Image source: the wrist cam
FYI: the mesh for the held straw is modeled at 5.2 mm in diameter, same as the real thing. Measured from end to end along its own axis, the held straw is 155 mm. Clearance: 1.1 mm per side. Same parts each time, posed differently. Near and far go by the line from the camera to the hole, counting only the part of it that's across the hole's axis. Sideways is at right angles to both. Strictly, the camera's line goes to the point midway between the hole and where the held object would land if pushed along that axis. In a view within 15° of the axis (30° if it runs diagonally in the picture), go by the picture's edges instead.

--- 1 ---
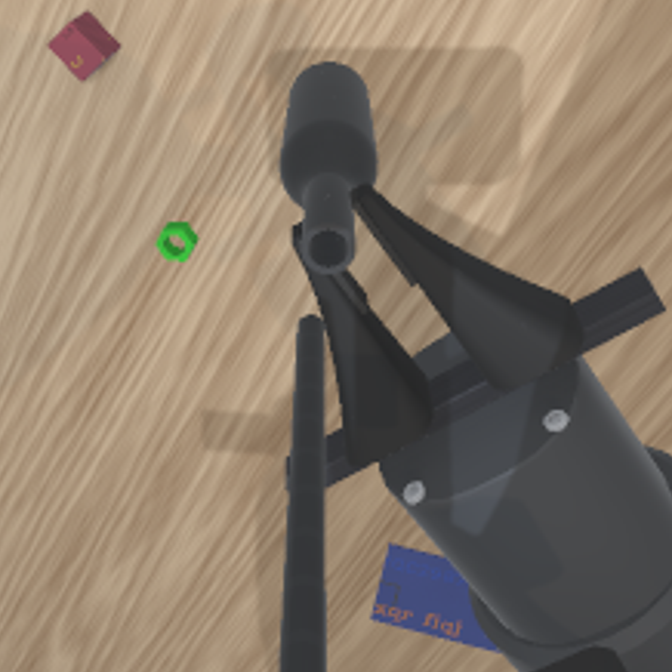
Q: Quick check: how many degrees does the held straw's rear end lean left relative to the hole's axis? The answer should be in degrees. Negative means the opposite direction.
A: 0

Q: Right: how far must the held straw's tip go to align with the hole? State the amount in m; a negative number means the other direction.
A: 0.0028

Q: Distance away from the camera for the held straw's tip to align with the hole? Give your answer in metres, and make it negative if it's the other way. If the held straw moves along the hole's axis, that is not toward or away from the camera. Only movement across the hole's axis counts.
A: -0.0123

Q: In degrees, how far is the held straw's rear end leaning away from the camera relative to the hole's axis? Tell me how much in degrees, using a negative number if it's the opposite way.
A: 0

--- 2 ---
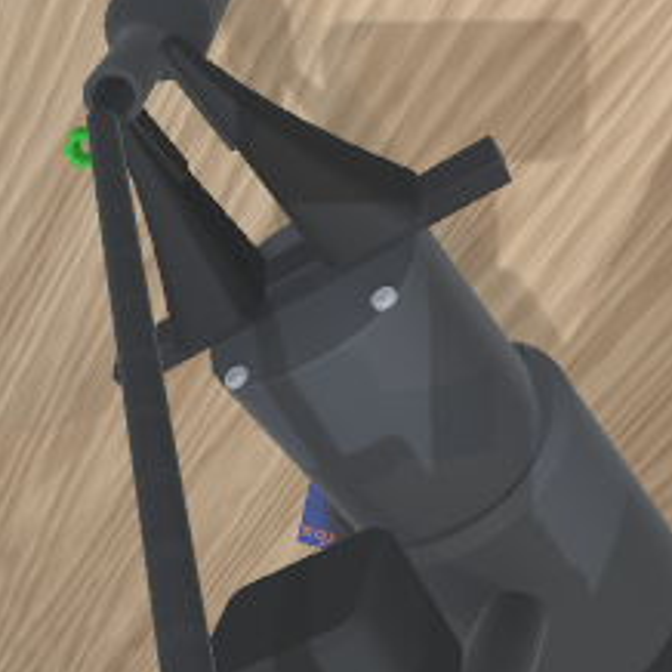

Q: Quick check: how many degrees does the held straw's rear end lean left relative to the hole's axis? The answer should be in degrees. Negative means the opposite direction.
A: -14

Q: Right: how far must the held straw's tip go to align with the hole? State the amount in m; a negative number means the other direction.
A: 0.0004

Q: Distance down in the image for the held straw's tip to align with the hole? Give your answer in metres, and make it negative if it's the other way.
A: -0.0016

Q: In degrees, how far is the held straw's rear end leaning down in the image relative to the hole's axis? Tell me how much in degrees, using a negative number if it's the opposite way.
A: 16

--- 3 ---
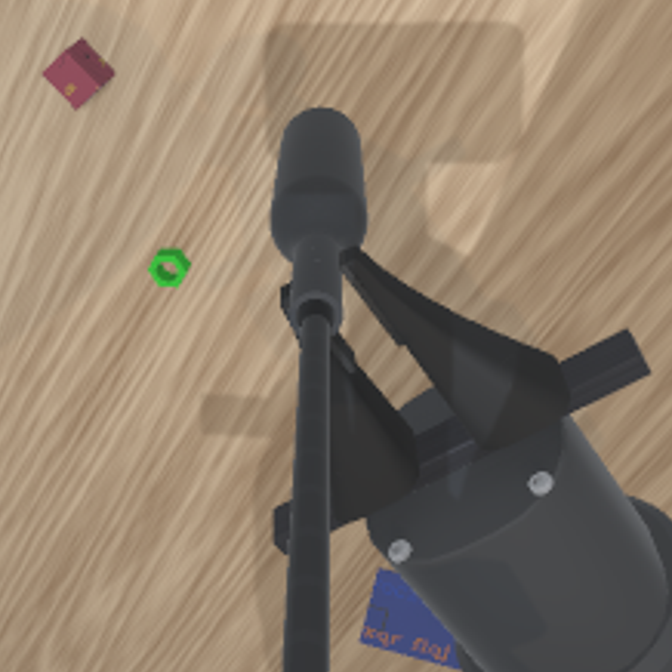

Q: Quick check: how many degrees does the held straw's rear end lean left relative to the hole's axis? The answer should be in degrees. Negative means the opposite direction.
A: 0

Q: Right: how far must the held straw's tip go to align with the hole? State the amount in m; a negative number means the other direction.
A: 0.0000

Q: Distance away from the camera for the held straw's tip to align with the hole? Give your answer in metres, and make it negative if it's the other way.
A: 0.0000

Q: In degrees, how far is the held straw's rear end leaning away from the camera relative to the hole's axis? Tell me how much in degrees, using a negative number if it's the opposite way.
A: 0

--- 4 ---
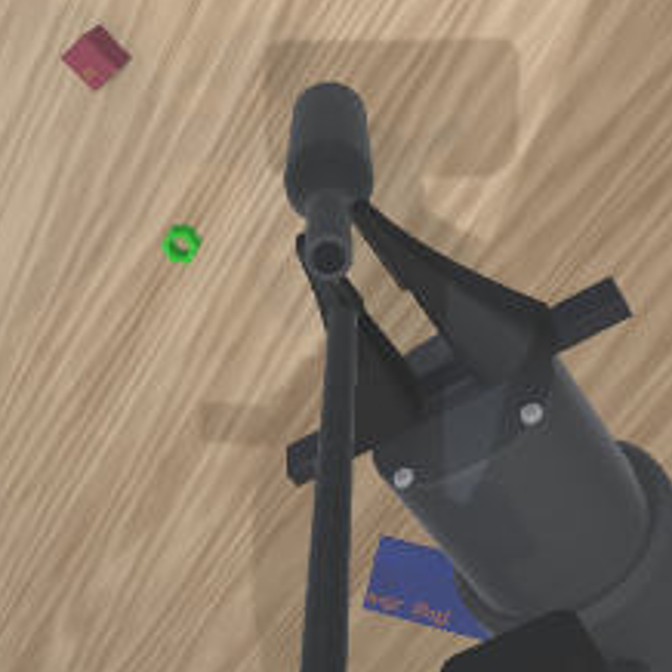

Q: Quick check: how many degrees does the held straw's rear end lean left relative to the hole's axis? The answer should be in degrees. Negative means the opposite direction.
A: 2

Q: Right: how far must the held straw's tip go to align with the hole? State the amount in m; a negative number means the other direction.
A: -0.0026

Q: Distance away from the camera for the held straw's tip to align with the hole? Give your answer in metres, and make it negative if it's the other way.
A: 0.0004

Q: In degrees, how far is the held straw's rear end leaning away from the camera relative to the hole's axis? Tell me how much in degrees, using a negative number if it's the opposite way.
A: 1

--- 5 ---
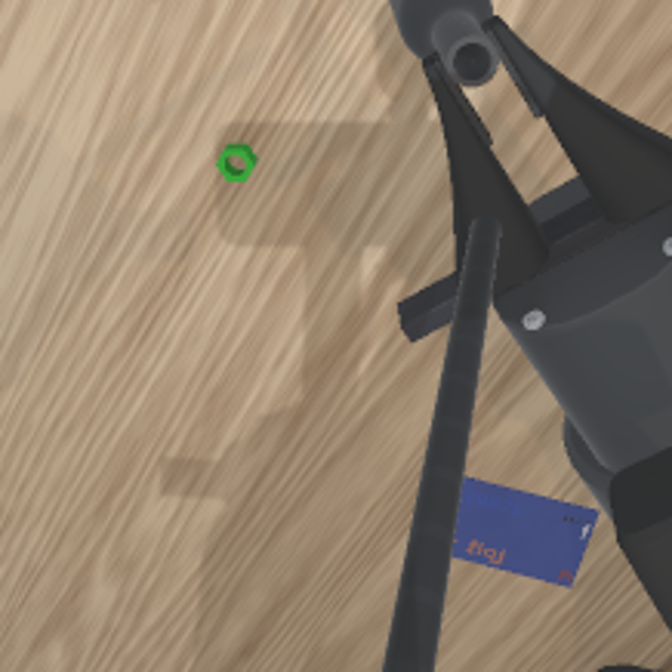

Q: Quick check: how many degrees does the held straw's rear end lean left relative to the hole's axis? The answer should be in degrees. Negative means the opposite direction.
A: 15

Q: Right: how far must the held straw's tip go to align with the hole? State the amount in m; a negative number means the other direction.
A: 0.0106

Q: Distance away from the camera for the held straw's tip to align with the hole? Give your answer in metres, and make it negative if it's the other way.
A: -0.0187

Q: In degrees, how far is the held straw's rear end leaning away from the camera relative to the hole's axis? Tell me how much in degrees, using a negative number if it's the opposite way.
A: 3

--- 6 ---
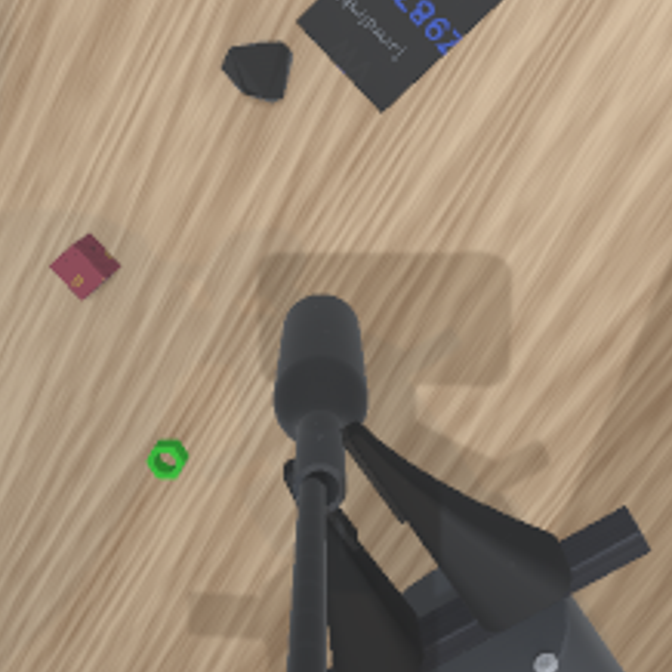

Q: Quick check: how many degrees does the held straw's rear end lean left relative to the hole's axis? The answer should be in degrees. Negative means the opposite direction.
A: 0

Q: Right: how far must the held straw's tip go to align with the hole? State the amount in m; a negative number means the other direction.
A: 0.0015

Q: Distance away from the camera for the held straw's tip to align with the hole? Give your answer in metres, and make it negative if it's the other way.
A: 0.0000

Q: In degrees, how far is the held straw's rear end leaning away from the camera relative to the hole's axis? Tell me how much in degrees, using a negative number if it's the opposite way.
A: -4

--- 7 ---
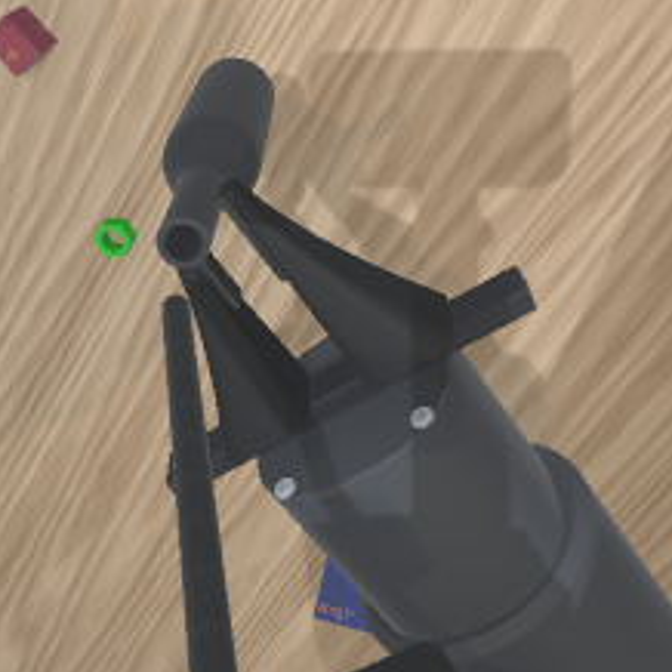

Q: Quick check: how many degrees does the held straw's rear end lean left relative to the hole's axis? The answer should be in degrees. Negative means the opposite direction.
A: -10

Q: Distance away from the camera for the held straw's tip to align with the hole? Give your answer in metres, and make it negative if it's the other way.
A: -0.0082

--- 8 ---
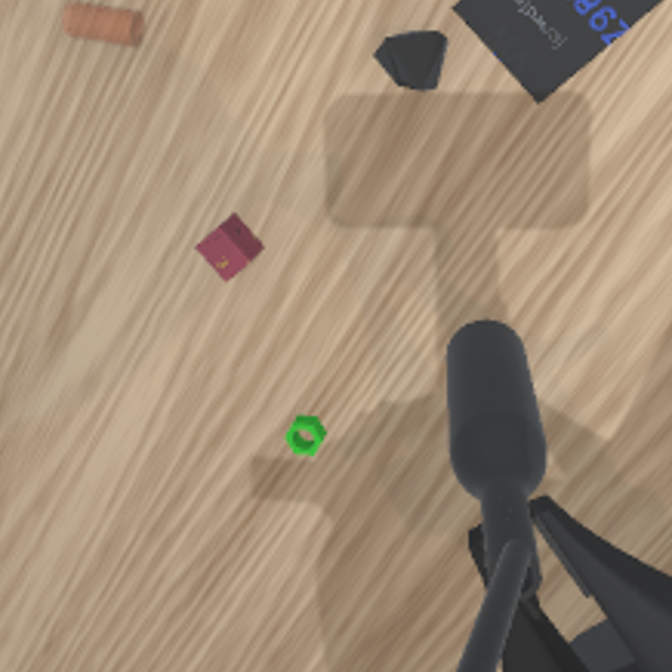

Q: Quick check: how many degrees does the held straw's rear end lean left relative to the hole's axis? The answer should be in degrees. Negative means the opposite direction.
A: 9

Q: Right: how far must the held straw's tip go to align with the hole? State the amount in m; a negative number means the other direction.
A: -0.0011

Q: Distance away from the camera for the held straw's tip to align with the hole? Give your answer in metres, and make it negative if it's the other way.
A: 0.0065

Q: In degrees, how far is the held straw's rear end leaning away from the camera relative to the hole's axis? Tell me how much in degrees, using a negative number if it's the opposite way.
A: -14
